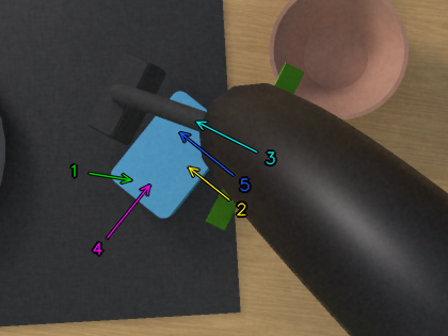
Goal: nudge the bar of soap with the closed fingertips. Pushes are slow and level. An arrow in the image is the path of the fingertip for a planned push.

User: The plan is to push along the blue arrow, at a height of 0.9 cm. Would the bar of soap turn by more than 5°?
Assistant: Yes.
